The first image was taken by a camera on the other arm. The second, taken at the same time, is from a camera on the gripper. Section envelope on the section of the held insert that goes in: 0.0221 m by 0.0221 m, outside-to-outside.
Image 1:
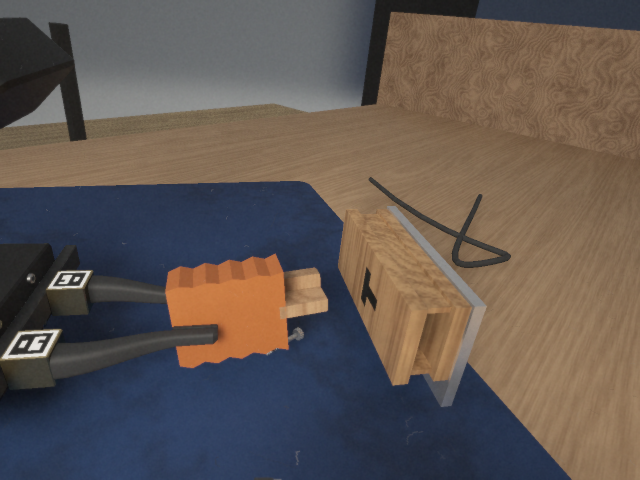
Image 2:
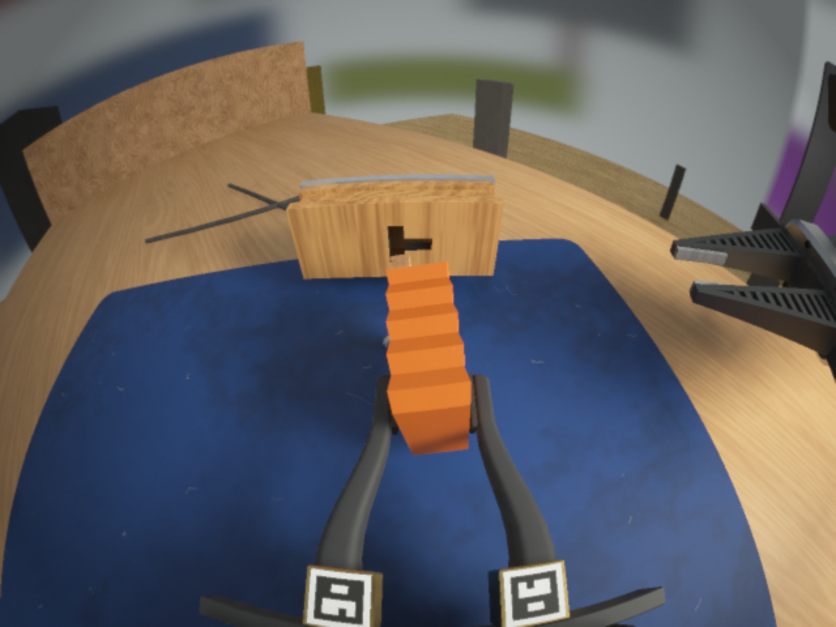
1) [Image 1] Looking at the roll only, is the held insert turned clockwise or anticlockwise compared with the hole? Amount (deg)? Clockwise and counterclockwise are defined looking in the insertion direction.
Anticlockwise, 6°
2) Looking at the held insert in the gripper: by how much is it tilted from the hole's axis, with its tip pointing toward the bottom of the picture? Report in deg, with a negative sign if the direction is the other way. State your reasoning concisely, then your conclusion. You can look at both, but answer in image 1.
Tip at (322, 294)
50 mm back along its center line: (226, 310)
If it were straight, that would be at (225, 298)
The difference has a component of 11.7 px toward the bottom of the picture
At about 2.01 px/mm, that's 11.7 / 2.01 = 5.8 mm
Its back end leans asin(5.8 / 50) = 7° that way, so its tip points toward the top of the picture
So: -7
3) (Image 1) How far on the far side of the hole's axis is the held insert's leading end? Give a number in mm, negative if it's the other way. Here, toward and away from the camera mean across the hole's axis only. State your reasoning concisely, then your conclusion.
Image 1: tip at (322, 294), hole at (369, 294)
Image 2: tip at (419, 270), hole at (410, 244)
Let g be the gap along the axis, d the offset away from image 1's camera, and s the offset downward in image 1
s ≈ -0.8 mm
In image 1 it looks 25.0 mm out along the axis: 0.94 g + 0.34 d = 25.0
In image 2 it looks 4.3 mm across the axis (right is positive): -0.78 d + 0.63 s = 4.3
Solving: g = 28.8 mm, d = -6.2 mm
So: -6.2
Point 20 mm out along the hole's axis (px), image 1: (335, 295)
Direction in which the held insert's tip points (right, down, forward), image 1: [0.96, -0.13, 0.24]
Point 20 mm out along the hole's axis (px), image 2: (409, 266)
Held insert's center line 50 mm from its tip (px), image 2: (429, 367)
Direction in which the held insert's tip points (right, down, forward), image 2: [-0.07, -0.76, 0.65]
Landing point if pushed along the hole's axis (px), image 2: (418, 237)
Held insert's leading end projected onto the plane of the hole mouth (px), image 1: (373, 292)
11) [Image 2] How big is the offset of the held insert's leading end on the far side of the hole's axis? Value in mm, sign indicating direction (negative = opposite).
-4.3
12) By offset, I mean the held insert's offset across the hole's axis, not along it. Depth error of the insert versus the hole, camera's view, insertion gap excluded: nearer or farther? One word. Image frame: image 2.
nearer
